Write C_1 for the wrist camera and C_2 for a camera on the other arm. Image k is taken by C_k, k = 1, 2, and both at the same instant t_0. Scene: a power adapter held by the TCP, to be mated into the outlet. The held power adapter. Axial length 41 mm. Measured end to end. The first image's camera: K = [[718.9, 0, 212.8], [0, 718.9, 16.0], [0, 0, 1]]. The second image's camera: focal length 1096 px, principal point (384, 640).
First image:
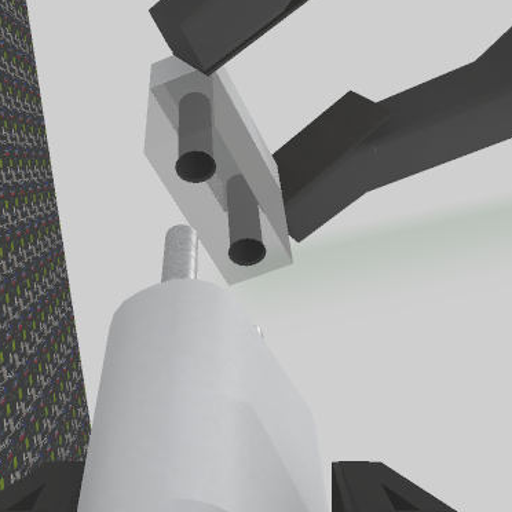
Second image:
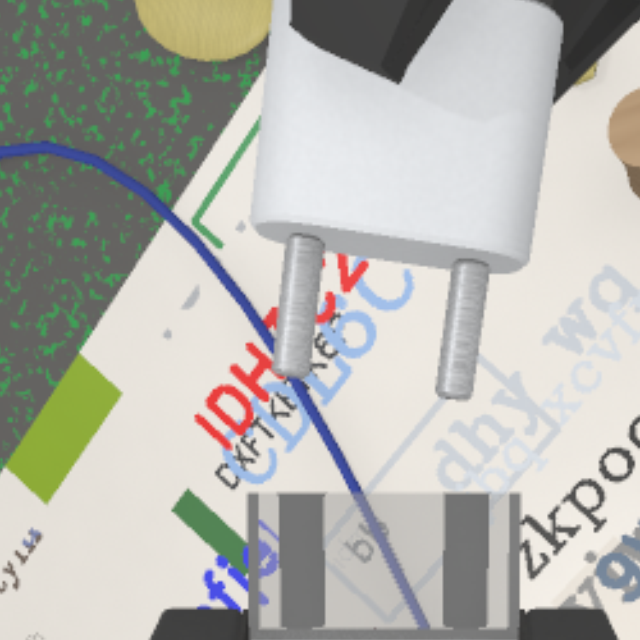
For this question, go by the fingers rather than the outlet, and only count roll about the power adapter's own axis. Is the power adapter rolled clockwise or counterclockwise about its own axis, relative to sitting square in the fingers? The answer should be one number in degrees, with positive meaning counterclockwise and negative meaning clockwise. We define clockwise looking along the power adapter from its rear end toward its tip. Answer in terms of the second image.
28.3
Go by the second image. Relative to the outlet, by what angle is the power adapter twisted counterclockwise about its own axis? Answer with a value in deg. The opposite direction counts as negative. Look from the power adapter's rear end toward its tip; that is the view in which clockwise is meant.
3.7
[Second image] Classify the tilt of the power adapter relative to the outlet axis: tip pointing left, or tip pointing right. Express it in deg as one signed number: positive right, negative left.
-7.4
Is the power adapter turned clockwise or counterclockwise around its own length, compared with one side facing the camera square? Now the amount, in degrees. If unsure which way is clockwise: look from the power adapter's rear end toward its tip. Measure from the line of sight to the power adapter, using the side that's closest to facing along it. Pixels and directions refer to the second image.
2.5 deg counterclockwise
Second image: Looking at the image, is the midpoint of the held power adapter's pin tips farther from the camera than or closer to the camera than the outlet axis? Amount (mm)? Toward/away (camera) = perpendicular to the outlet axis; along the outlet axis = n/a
2.2 mm farther
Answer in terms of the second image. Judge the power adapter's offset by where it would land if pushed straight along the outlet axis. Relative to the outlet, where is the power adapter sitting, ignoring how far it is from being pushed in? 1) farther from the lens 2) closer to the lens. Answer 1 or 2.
1
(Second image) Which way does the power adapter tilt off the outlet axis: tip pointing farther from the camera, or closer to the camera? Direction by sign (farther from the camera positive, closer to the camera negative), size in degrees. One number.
1.5
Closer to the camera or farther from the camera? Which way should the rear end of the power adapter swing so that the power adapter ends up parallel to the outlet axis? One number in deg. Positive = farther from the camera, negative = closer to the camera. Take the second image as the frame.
1.5
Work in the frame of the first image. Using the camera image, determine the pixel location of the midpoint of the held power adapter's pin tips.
(215, 285)
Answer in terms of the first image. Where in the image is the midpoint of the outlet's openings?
(222, 211)
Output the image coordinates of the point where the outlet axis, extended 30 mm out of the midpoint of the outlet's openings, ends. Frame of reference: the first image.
(233, 399)
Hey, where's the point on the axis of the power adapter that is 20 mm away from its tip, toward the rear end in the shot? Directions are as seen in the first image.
(216, 412)
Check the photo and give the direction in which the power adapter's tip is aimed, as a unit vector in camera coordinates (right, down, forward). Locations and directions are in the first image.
[0.00, -0.36, 0.93]
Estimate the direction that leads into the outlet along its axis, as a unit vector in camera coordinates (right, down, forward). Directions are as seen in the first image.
[-0.03, -0.48, 0.88]
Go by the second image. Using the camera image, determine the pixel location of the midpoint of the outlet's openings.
(383, 492)
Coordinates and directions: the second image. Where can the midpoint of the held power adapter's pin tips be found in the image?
(372, 387)
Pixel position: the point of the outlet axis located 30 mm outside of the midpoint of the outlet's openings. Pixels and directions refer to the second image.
(383, 220)
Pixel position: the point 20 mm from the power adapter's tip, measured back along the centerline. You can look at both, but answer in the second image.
(394, 207)
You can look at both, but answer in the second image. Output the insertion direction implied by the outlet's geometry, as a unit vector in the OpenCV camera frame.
[0.00, 0.99, 0.13]
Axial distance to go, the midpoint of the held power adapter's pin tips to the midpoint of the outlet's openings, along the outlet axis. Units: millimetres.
12.0 mm
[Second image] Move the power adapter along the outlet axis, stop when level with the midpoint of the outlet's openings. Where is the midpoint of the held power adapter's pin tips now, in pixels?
(372, 492)
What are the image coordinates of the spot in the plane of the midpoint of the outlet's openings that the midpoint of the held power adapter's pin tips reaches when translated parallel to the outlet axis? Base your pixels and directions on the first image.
(212, 222)
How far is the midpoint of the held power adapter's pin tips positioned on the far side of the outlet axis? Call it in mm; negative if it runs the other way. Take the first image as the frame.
2.1
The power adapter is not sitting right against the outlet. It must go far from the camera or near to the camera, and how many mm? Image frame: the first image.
Near to the camera, by 2.1 mm.
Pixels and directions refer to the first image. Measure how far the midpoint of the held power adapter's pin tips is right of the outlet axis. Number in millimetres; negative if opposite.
-1.5
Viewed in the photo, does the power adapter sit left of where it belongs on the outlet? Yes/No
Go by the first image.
Yes
